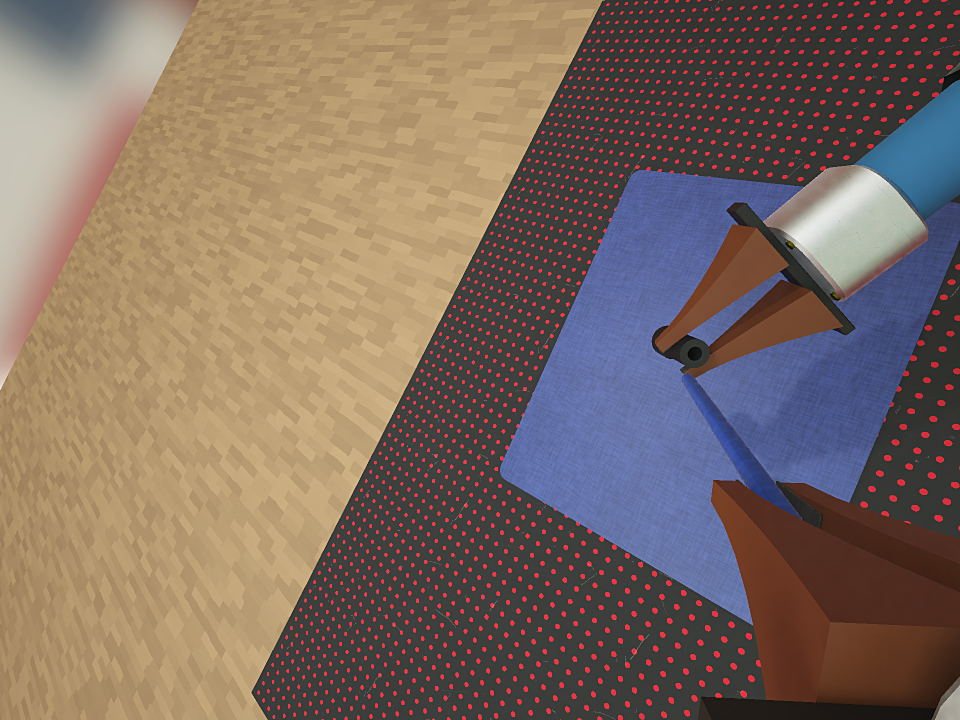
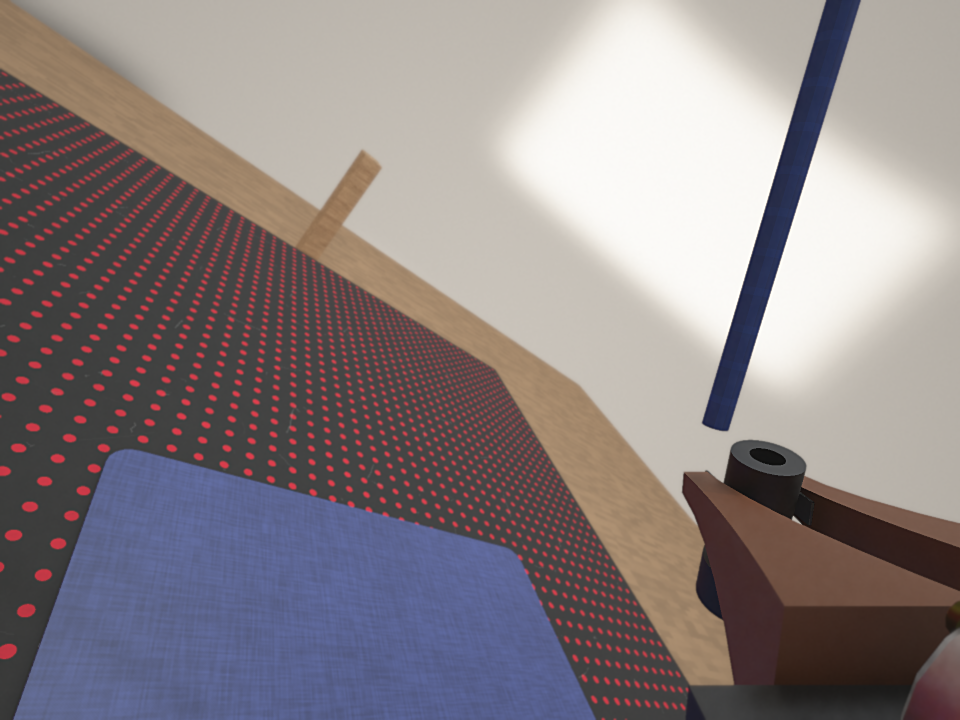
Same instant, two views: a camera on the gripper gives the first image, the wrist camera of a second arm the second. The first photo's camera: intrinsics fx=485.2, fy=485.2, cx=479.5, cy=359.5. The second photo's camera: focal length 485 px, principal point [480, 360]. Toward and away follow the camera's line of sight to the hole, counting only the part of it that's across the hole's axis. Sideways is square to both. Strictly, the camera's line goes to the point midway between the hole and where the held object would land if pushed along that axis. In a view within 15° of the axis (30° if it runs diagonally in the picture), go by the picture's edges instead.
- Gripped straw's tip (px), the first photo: [687, 379]
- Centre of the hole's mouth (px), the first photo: [694, 353]
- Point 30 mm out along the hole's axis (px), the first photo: [719, 365]
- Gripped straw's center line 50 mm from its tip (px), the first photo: [703, 402]
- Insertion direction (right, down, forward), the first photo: [0.04, -0.20, 0.98]
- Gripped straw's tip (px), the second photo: [715, 426]
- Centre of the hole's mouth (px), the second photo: [767, 456]
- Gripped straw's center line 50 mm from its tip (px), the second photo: [773, 231]
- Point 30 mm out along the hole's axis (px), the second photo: [796, 337]
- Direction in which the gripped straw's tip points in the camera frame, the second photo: [-0.18, 0.96, 0.21]
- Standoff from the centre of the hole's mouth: 1.6 mm
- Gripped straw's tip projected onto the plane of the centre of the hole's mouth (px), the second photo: [713, 431]
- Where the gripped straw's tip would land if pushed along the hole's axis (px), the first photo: [686, 378]

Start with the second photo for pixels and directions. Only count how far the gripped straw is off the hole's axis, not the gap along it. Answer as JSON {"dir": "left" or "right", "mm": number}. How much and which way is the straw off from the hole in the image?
{"dir": "left", "mm": 12.6}

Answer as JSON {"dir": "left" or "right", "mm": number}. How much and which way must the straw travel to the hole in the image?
{"dir": "right", "mm": 12.6}

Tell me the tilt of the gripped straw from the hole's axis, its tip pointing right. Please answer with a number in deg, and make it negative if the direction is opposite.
-4

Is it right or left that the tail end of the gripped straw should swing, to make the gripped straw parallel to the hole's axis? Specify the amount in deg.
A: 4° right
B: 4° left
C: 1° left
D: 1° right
B

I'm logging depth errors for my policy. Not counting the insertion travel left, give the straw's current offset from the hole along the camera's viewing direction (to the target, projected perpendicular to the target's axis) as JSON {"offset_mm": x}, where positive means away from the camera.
{"offset_mm": 6.3}

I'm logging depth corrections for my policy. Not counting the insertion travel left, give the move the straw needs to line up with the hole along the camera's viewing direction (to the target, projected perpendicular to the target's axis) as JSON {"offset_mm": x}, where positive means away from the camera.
{"offset_mm": -6.3}

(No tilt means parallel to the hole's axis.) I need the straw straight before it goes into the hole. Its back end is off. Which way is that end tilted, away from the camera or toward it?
Away from the camera.

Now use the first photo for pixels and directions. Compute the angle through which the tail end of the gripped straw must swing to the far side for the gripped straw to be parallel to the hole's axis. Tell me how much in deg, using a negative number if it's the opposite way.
12
